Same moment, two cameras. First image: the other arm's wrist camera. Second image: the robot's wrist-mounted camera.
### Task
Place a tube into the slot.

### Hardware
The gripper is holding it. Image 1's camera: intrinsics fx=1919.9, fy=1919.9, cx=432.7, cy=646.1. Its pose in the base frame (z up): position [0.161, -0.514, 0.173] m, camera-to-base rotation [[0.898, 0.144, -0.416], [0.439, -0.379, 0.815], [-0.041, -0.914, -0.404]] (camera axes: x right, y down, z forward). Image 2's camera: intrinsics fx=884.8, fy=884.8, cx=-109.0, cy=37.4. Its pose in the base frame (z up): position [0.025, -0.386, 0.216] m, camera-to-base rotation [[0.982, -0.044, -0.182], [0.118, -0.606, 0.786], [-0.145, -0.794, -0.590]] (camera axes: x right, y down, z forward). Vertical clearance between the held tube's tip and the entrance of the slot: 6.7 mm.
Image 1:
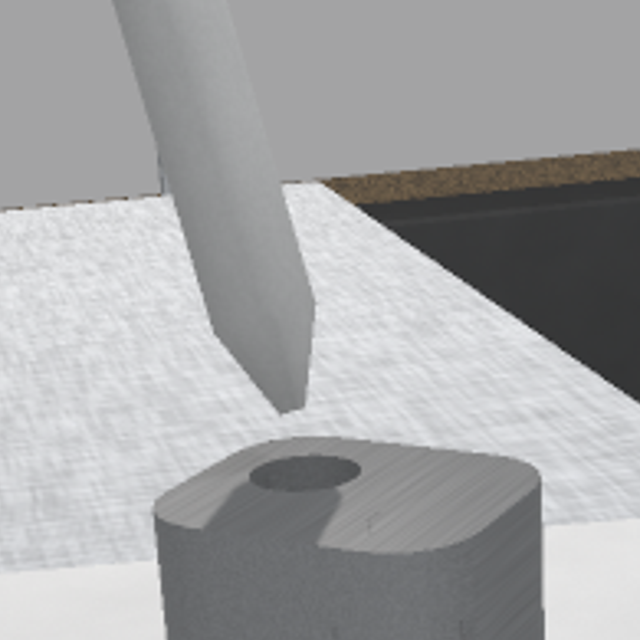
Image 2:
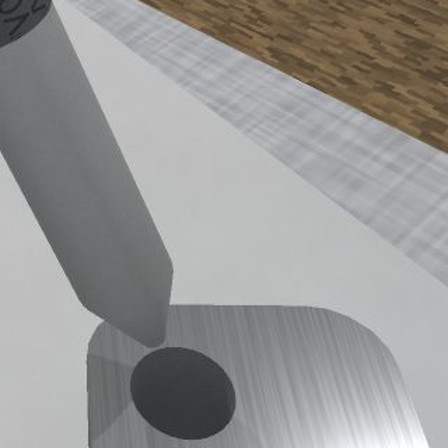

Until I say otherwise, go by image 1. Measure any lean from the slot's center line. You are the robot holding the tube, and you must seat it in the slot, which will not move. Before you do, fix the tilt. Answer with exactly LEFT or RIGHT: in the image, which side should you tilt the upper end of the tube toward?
RIGHT
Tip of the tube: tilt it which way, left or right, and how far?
12.7° to the left
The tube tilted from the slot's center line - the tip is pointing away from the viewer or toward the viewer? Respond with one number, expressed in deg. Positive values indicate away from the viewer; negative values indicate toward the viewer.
-16.9
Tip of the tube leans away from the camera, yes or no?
No
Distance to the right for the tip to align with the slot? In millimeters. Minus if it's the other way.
+1.0
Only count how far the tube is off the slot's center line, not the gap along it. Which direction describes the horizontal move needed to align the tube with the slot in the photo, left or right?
Right
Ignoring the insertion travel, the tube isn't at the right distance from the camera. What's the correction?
Bring it closer to the camera.
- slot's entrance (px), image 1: [305, 473]
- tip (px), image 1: [292, 411]
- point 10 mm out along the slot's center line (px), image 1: [299, 397]
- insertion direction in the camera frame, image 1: [0.04, 0.91, 0.40]
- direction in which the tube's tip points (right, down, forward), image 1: [0.28, 0.95, 0.13]
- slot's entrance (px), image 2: [182, 391]
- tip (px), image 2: [153, 338]
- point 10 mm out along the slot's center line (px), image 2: [185, 350]
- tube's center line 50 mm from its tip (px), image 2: [16, 61]
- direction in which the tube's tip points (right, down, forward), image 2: [0.45, 0.81, 0.39]
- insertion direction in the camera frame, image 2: [0.14, 0.79, 0.59]
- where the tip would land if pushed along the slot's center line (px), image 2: [152, 364]
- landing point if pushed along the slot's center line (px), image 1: [296, 460]
